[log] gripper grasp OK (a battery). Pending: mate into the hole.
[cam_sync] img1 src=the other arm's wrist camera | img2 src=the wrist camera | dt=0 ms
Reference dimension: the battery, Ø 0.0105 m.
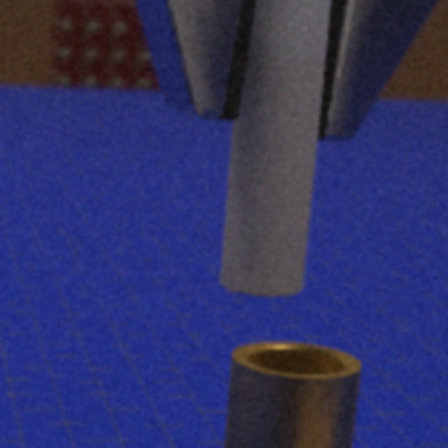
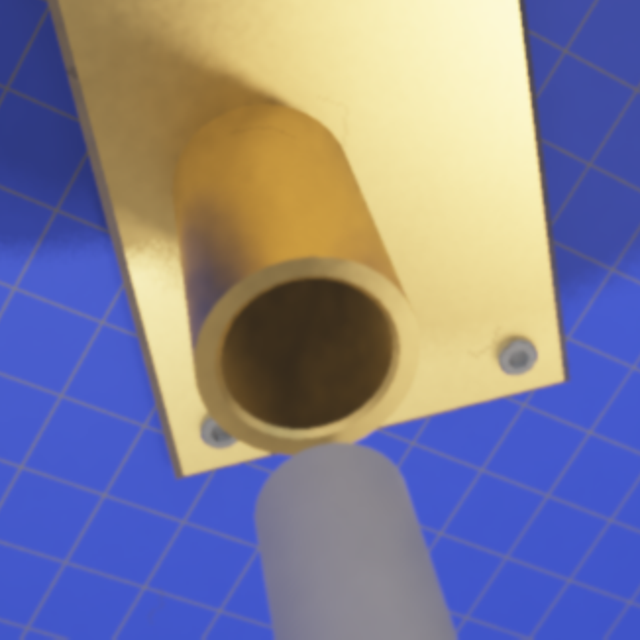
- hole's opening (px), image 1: (296, 359)
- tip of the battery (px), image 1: (261, 287)
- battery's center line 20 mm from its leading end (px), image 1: (274, 131)
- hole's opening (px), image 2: (309, 359)
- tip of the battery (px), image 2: (331, 505)
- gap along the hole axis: 8 mm
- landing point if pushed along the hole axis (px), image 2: (315, 442)
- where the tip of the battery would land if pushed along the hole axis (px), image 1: (255, 345)
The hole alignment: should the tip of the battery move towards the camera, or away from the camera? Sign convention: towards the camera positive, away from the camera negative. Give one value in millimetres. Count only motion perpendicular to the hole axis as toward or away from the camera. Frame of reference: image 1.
5
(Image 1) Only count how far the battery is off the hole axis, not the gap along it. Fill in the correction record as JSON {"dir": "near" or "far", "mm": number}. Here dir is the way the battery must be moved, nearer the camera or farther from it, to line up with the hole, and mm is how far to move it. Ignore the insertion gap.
{"dir": "near", "mm": 5}
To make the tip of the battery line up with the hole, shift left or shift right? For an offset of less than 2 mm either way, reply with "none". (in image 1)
right
